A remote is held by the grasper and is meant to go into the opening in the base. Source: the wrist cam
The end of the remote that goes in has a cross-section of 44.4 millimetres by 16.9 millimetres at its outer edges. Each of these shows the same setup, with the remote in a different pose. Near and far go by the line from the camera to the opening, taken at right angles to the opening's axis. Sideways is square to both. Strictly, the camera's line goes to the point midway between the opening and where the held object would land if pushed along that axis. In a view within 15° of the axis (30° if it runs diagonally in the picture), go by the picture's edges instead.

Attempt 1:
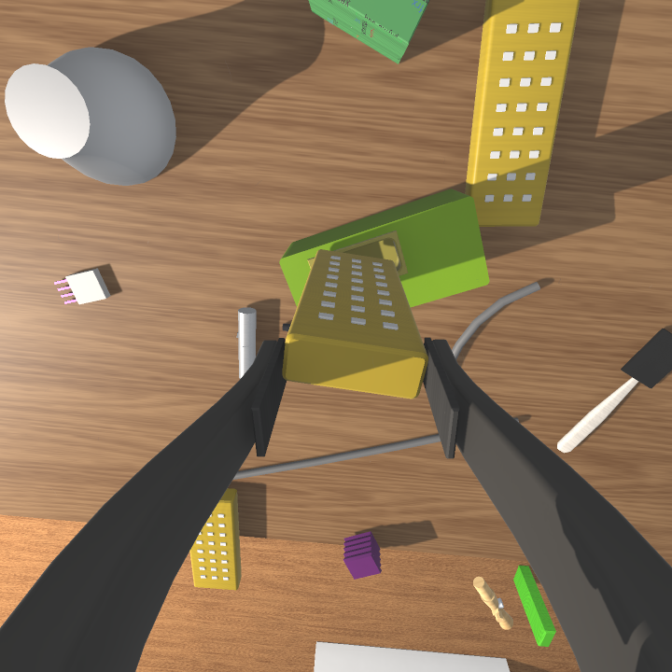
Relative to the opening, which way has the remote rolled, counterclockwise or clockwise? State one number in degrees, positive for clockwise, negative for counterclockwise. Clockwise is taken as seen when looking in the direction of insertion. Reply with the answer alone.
27
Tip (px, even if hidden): x=353, y=268
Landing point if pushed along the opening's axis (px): x=353, y=268
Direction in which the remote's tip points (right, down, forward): [0.04, -0.41, 0.91]

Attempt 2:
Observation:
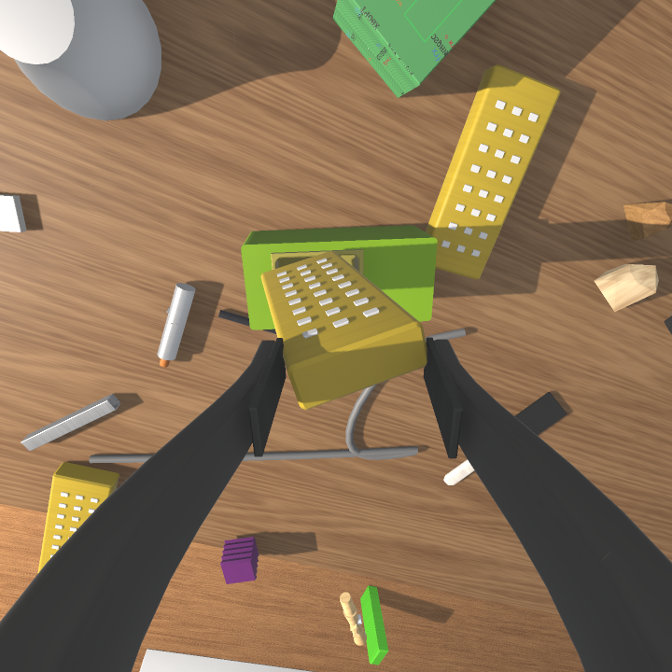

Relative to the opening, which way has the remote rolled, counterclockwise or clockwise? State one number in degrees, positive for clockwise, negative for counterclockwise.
-14
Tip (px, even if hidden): x=301, y=275
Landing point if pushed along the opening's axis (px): x=301, y=273
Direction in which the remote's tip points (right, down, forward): [-0.23, -0.38, 0.90]

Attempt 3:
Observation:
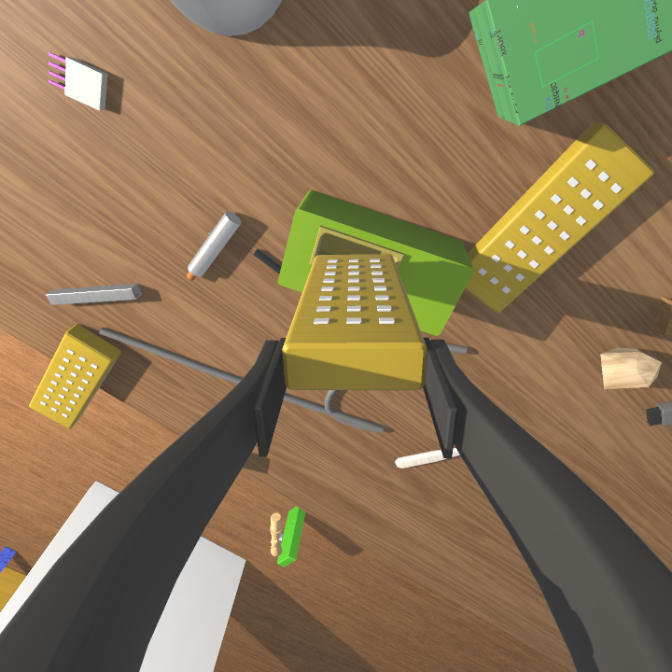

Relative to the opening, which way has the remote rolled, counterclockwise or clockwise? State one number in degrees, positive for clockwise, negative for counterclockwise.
-19
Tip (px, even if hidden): x=353, y=268
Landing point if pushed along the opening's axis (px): x=355, y=257
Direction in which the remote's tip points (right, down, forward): [0.04, -0.41, 0.91]

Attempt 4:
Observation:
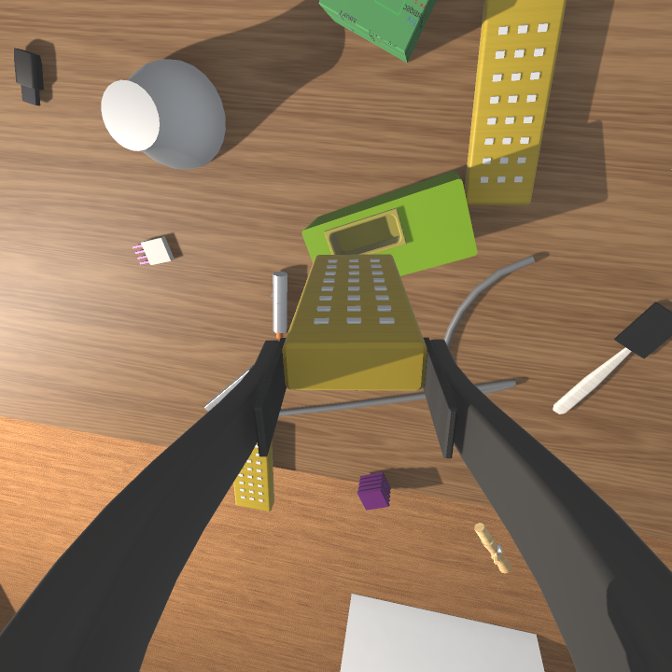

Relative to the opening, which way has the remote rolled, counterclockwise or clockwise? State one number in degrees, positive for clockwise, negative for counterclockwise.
18
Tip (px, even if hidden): x=353, y=268
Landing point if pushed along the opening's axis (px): x=365, y=242
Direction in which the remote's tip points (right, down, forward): [0.04, -0.41, 0.91]

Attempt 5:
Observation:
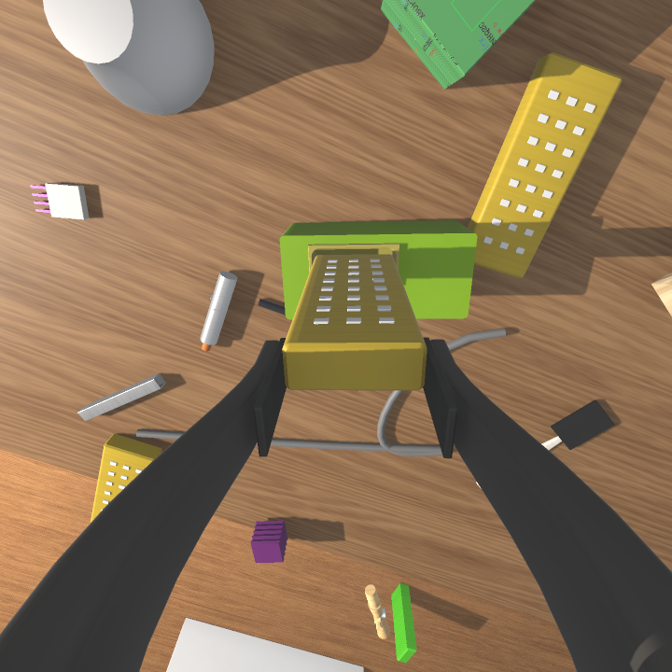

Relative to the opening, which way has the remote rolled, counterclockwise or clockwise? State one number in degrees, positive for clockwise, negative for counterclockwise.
0
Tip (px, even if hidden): x=353, y=268
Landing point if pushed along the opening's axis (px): x=353, y=266
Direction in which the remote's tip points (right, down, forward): [0.04, -0.41, 0.91]

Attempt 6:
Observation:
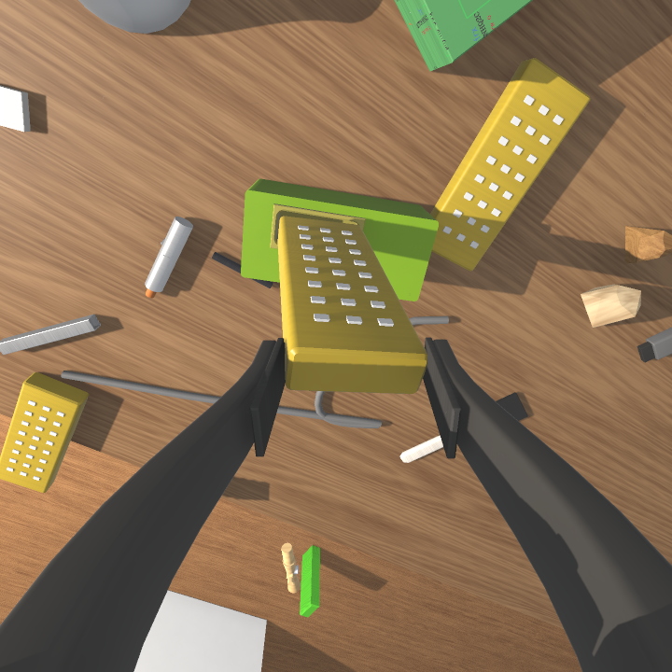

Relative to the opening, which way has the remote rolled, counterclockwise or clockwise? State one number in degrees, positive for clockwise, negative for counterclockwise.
0
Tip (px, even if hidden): x=319, y=234
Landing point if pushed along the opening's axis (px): x=319, y=228
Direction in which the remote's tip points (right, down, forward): [-0.14, -0.57, 0.81]

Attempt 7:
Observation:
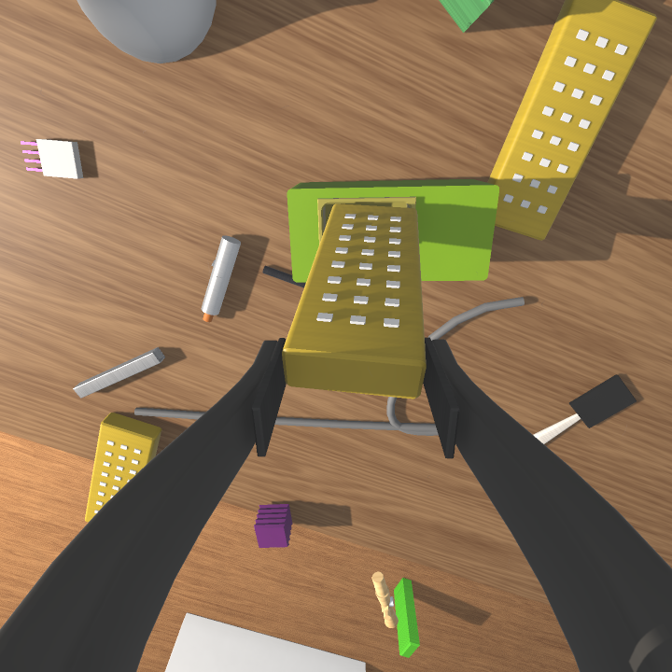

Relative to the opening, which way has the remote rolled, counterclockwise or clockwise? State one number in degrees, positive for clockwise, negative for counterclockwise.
3
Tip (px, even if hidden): x=373, y=220
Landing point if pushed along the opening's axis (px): x=373, y=219
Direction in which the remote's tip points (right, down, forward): [0.13, -0.63, 0.77]

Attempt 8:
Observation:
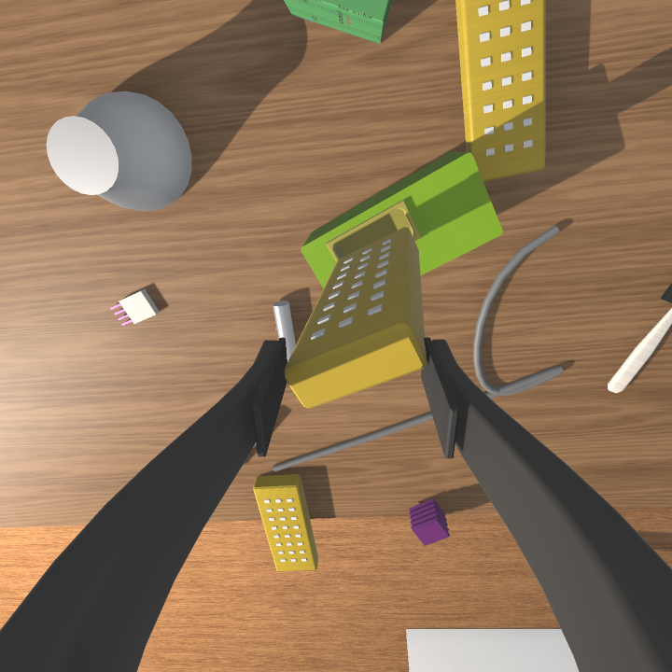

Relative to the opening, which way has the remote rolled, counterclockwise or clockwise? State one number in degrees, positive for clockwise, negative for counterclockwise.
1
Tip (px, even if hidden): x=377, y=256
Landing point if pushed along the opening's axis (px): x=376, y=247
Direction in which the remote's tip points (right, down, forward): [0.15, -0.47, 0.87]
